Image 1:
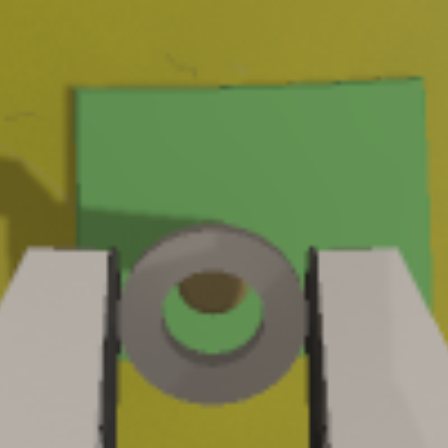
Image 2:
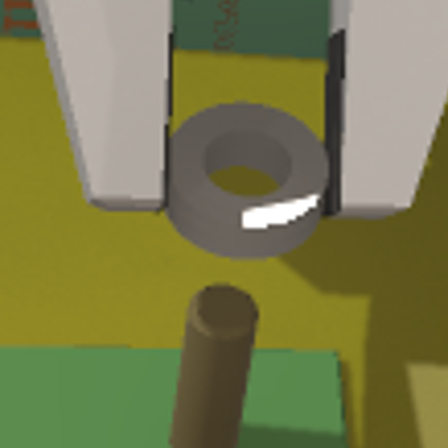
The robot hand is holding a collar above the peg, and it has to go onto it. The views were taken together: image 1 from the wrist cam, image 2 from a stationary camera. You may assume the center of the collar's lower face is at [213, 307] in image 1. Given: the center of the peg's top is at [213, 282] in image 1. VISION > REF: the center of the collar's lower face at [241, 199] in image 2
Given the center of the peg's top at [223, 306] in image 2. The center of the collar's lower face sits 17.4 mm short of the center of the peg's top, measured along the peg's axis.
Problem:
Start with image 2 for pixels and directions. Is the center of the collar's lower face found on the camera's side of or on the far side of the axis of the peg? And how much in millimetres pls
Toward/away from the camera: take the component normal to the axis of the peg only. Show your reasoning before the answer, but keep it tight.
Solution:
Leading end at [241, 199], peg at [223, 306]
Gap along the axis ≈ 17.4 mm
Pushed straight on, it lands at [224, 311]
Its miss has a component of 4.5 px towards the camera
Scale that way ≈ 7.59 px/mm
Offset = 4.5 / 7.59 = 0.6 mm
=> 0.6 mm to the camera's side

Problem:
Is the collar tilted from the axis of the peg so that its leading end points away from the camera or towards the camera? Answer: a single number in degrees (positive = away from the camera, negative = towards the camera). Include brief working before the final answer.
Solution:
If it were straight, the collar would be seen about 41° from end-on
It's seen about 41° from end-on
Its back end leans 41 - 41 = 0°
=> 0
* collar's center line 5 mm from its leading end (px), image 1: [212, 318]
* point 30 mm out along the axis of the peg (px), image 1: [213, 342]
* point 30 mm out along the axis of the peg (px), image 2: [254, 109]
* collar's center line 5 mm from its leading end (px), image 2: [246, 166]
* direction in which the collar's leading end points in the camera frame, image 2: [0.00, 0.62, 0.79]
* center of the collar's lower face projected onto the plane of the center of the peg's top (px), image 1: [212, 276]
